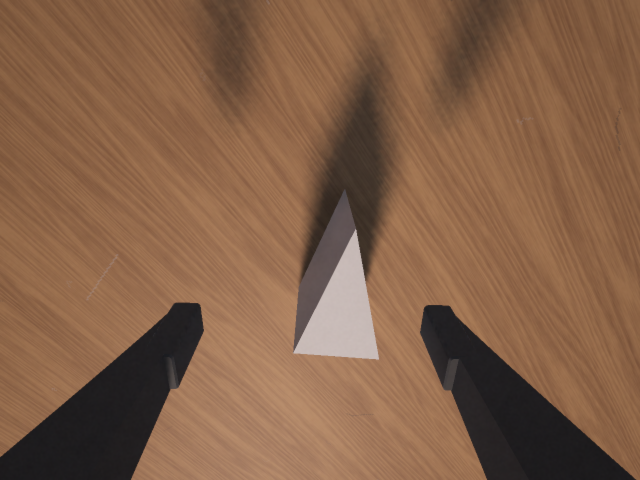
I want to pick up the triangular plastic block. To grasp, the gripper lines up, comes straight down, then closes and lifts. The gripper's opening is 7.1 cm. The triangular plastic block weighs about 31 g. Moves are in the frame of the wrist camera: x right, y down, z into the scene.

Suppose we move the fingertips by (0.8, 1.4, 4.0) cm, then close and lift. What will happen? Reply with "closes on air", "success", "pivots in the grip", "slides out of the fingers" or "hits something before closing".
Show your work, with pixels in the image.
Open fingertips: (250, 330) and (413, 331)
Their height above the table: 1.8 cm
Way in: clear.
Between the pads: nothing. They close 0.4 cm to the side of it.
Answer: closes on air

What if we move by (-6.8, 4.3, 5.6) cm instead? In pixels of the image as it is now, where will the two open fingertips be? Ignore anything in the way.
(99, 382) and (248, 383)
